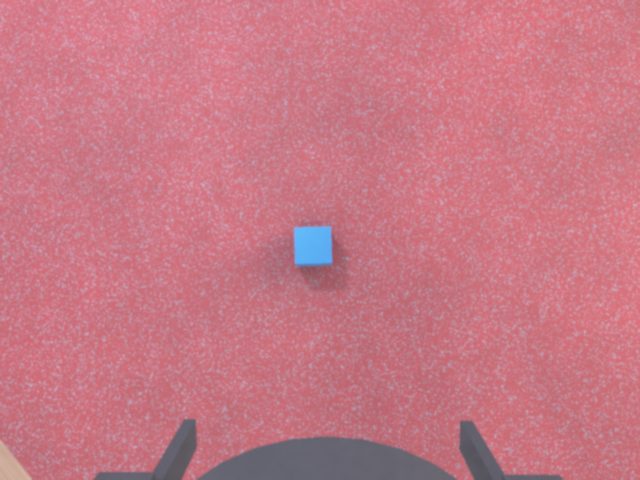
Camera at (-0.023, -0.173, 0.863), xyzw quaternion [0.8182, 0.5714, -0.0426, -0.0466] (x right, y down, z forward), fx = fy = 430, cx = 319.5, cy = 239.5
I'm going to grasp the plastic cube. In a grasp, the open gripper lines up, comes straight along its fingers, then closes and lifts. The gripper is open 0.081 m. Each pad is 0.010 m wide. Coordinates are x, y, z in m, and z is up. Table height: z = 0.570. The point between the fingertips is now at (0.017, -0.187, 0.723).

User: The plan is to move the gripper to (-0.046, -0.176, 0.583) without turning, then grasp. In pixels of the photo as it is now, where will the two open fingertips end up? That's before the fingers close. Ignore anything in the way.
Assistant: (249, 262) and (373, 262)

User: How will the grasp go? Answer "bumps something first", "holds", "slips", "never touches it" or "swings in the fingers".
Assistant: holds

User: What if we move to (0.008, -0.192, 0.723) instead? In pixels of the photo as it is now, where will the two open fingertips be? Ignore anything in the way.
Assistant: (176, 410) and (436, 411)

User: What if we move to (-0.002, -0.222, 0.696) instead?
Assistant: (118, 393) and (332, 394)

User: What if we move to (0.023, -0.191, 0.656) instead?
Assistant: (238, 403) and (413, 403)

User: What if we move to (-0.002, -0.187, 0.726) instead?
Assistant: (175, 374) and (437, 375)
